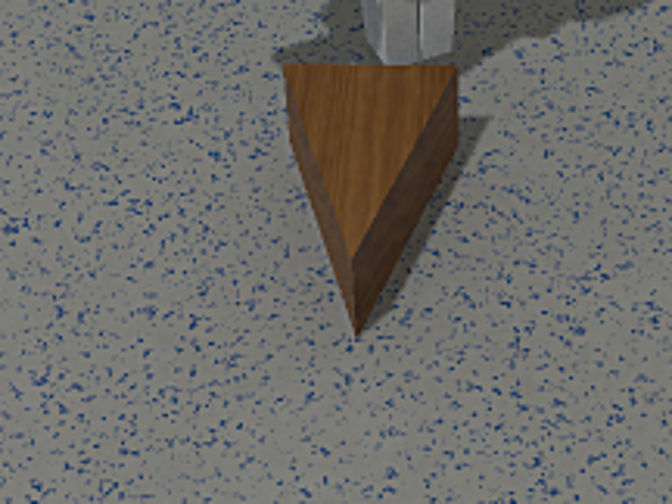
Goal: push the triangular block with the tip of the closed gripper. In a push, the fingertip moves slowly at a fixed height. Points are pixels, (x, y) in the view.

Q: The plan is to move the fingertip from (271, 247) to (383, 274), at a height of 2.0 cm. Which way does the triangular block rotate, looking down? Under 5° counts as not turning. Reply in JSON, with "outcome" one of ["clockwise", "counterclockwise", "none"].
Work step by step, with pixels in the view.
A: In the view, it goes mostly right.
The center of mass is at (366, 165). Projected to the push's height, it's at (365, 146).
The push's line passes below the center of mass.
Pushing right, below the center of mass, turns it counterclockwise.
Answer: {"outcome": "counterclockwise"}
